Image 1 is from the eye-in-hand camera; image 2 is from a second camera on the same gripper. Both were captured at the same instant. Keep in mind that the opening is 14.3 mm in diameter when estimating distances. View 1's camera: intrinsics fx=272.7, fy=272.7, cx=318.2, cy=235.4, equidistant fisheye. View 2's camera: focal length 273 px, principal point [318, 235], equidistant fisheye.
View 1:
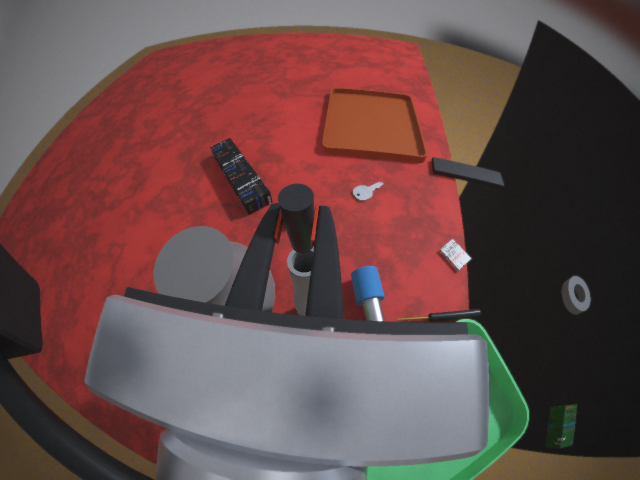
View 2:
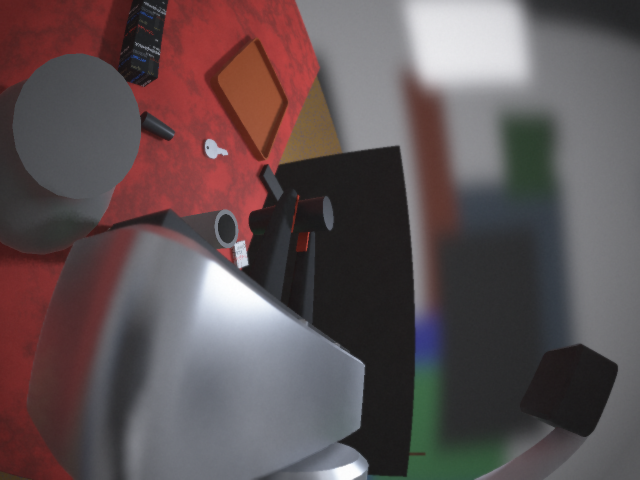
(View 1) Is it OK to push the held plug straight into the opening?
No. Move the held plug 1.5 mm nearer to the camera. Then slide it straight in.
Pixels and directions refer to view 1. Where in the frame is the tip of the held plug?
[302, 243]
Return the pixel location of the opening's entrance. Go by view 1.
[304, 260]
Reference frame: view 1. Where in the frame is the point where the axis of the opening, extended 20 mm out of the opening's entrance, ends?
[301, 241]
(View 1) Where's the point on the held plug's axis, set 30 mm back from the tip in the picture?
[296, 205]
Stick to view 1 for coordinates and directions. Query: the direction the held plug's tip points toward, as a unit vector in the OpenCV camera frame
[0.03, 0.53, 0.84]
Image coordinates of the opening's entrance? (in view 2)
[227, 228]
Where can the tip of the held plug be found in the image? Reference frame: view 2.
[255, 222]
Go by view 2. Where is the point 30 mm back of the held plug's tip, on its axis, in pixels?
[316, 214]
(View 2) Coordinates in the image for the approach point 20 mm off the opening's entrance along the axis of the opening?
[261, 224]
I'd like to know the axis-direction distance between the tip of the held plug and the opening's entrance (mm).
16.0 mm
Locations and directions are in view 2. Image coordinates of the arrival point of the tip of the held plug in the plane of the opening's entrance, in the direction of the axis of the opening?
[228, 226]
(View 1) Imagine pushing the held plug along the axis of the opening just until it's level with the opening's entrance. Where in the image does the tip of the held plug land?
[304, 258]
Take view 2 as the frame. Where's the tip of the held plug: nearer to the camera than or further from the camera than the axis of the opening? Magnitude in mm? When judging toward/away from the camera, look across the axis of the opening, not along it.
Further, 0.9 mm
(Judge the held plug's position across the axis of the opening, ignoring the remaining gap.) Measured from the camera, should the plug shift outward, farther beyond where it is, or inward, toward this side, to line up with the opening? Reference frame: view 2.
Inward
